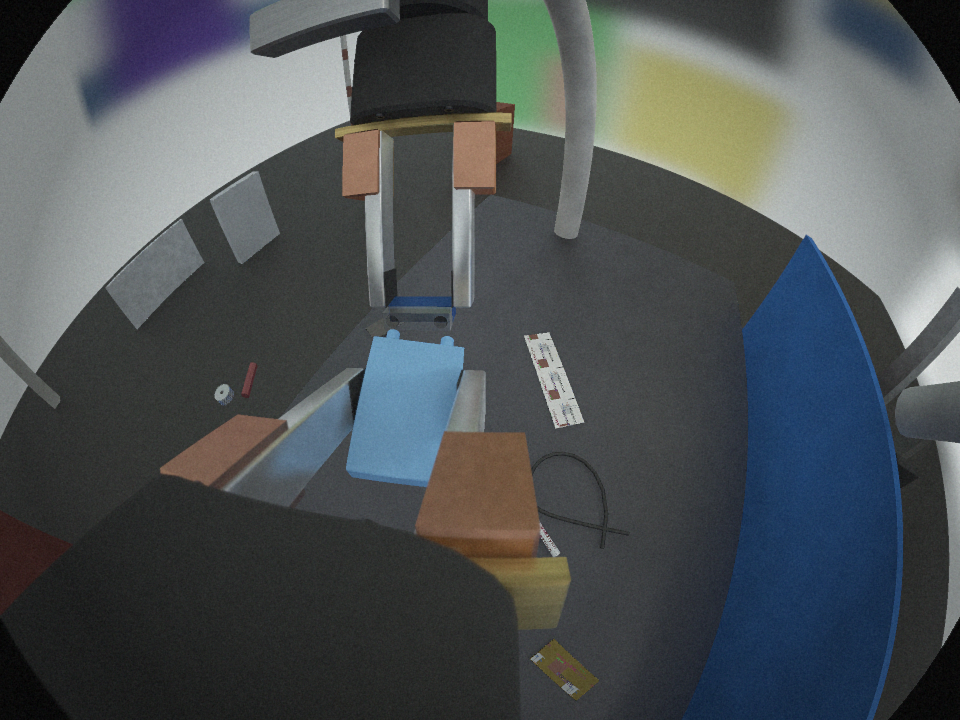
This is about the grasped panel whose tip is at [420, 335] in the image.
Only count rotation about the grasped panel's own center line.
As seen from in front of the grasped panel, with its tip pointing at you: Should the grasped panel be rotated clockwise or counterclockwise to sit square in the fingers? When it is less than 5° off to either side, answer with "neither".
clockwise
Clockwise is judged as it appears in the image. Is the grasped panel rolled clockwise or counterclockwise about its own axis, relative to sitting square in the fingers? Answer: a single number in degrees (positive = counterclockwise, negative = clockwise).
-12
